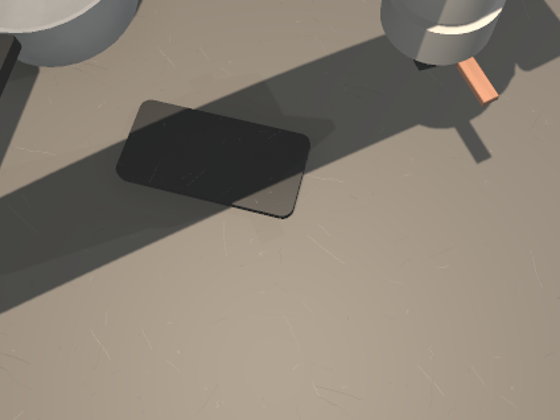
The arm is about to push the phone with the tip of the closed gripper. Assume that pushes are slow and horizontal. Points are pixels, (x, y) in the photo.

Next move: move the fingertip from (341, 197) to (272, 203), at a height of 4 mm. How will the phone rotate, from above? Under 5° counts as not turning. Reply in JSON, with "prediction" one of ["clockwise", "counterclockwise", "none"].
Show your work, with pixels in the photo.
In the photo, it goes mostly left.
The center of mass is at (214, 157).
The push's line passes below the center of mass.
Pushing left, below the center of mass, turns it clockwise.
Answer: {"prediction": "clockwise"}
